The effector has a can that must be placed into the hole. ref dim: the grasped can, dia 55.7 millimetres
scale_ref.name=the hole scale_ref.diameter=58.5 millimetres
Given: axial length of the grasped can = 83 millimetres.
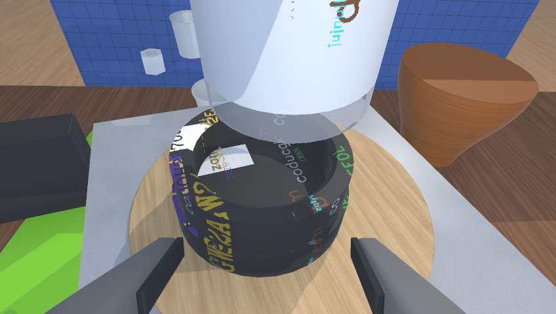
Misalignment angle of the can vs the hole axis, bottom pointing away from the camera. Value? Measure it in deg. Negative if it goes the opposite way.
+3
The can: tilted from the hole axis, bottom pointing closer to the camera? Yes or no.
No
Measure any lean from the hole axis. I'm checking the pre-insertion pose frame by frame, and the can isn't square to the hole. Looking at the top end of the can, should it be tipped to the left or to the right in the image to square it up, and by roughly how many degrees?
To the right, about 2°
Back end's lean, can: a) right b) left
b
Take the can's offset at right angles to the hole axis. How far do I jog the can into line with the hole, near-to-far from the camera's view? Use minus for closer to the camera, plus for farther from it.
+2 mm
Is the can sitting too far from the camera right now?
No
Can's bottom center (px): (288, 92)
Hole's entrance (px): (263, 147)
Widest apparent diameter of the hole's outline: 141 px
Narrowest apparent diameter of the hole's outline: 95 px
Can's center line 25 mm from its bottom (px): (291, 21)
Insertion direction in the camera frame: [-0.06, 0.73, 0.68]
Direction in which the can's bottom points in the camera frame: [-0.01, 0.69, 0.72]
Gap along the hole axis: 0.029 m
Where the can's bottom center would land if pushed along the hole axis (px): (283, 152)
